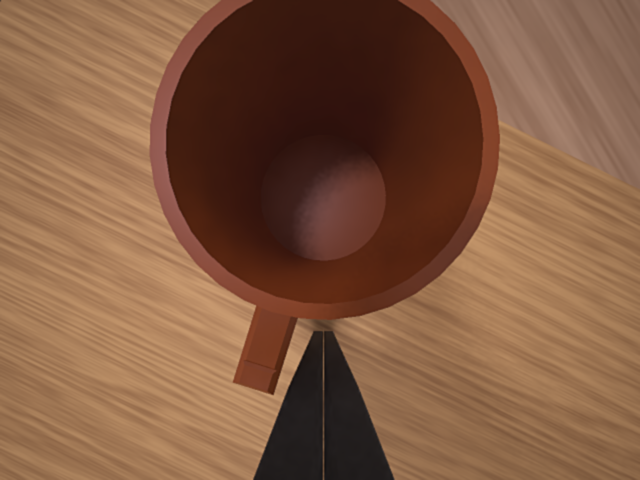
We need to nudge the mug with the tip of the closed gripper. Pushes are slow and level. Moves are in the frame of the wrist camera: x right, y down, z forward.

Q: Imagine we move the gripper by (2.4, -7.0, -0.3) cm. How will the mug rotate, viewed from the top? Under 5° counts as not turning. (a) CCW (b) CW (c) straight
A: a

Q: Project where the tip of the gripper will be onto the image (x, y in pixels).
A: (368, 208)

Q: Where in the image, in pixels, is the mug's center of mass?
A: (318, 201)

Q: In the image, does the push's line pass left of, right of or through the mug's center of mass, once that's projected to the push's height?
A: Right of it

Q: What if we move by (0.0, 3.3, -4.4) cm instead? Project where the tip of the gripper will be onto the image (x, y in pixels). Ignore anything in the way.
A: (324, 469)

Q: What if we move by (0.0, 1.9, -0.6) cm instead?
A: (323, 375)

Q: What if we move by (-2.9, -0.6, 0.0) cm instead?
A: (269, 324)
